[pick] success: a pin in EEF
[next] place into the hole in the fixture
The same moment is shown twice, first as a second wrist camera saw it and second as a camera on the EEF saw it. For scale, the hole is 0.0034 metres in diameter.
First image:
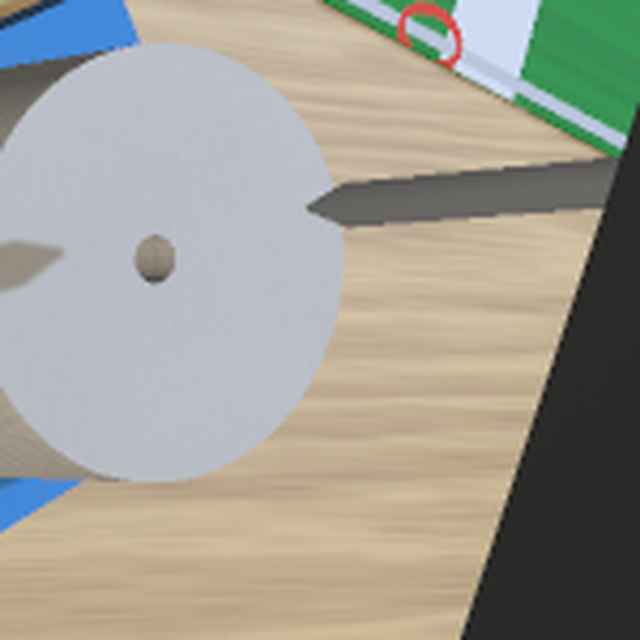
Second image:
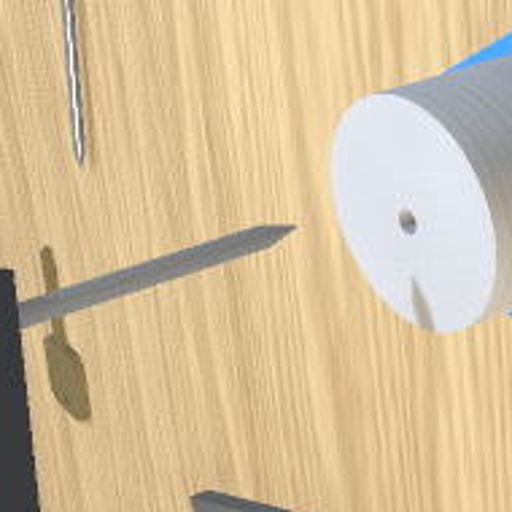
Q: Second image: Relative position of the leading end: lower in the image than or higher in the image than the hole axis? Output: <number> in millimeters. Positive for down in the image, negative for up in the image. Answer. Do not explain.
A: -3.9
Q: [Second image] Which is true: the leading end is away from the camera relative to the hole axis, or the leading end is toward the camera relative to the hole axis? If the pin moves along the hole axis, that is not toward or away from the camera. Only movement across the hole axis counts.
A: Away
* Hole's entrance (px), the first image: (155, 259)
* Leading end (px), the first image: (308, 208)
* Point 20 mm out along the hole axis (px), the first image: (322, 247)
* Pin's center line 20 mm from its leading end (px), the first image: (495, 192)
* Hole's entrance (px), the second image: (407, 222)
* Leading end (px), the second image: (295, 226)
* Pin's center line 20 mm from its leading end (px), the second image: (155, 271)
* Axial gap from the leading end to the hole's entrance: 14.3 mm
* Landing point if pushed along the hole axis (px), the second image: (389, 195)
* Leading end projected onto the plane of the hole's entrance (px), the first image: (191, 218)
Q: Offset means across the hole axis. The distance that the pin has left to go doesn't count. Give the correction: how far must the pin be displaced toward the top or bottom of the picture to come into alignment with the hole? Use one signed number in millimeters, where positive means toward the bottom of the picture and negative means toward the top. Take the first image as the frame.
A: +2.7 mm
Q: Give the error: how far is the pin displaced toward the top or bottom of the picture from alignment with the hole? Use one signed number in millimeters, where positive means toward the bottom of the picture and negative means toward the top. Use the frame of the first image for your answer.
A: -2.7 mm
